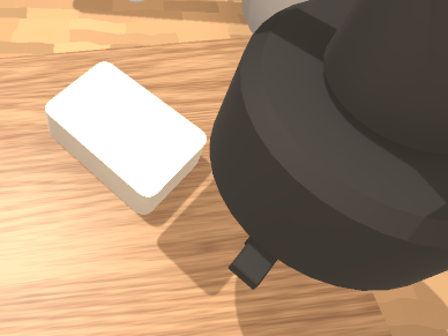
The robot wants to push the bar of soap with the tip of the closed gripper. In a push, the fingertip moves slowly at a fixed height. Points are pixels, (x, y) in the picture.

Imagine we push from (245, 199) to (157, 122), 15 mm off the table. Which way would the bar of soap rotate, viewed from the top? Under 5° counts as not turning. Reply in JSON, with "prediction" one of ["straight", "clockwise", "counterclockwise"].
{"prediction": "counterclockwise"}
